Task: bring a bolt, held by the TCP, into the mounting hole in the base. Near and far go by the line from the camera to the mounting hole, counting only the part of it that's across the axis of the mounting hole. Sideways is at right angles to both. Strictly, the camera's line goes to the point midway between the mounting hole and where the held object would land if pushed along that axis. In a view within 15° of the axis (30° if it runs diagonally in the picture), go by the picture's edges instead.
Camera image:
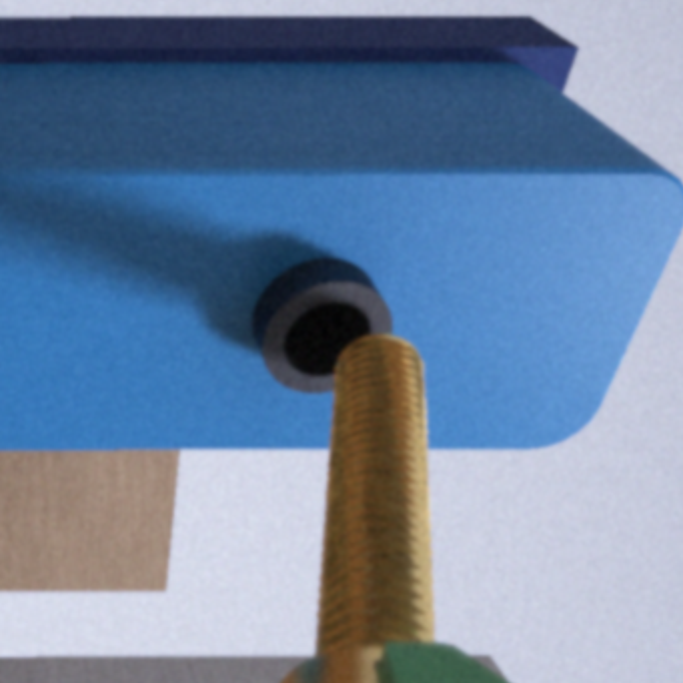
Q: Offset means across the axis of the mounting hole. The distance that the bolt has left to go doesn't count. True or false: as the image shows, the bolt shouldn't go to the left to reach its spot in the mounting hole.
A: False
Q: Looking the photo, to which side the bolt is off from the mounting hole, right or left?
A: Right
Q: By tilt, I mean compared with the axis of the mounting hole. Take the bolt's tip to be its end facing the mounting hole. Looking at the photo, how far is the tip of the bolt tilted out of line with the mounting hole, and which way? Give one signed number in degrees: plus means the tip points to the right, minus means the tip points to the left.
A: 14°
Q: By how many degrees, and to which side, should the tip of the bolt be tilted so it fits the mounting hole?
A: 14° to the left
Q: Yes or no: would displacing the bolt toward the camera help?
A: Yes
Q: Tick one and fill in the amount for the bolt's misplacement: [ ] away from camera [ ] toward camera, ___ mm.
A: Away from camera, 4.8 mm
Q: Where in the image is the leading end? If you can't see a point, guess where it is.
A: [378, 367]
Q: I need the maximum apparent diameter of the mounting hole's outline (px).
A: 91
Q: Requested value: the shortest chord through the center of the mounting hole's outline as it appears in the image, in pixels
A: 70
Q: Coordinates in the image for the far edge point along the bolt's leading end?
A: [393, 398]
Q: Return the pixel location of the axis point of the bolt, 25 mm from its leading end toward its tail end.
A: [376, 494]
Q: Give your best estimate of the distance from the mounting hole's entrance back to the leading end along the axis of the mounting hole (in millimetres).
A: 3.3
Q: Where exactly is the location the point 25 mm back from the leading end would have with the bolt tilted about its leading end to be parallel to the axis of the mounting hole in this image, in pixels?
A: [453, 498]
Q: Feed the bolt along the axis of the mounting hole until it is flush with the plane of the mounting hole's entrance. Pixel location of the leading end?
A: [370, 353]
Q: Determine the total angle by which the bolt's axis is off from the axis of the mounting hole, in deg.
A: 17
